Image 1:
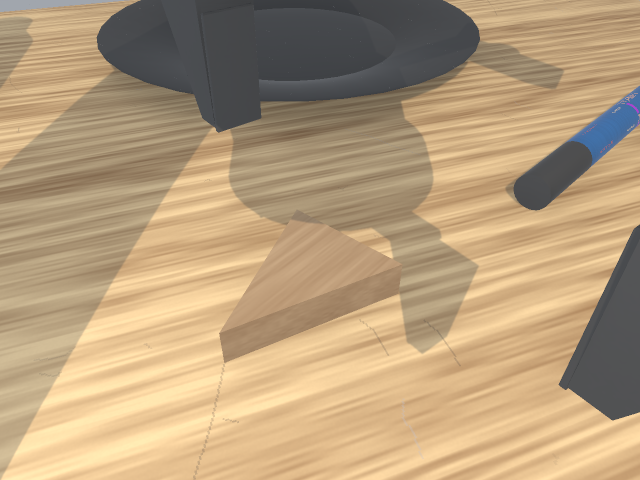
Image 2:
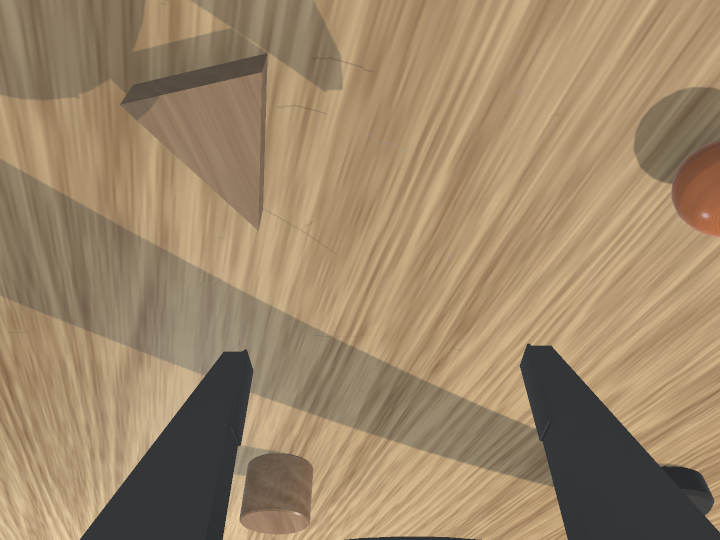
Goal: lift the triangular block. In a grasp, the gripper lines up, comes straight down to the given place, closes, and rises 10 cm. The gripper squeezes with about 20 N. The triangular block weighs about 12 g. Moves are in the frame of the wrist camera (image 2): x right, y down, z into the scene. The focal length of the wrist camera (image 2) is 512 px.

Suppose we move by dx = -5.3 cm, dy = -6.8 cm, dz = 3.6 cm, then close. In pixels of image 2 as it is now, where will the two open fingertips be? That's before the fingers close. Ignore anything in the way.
[123, 153] and [341, 147]

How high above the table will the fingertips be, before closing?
0.7 cm

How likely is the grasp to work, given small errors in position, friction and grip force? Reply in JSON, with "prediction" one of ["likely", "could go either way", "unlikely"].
{"prediction": "likely"}

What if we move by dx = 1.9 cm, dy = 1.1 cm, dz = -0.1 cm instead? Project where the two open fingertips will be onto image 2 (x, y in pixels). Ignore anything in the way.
[315, 399] and [590, 394]

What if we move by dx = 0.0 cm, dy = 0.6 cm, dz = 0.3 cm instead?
[252, 377] and [520, 372]
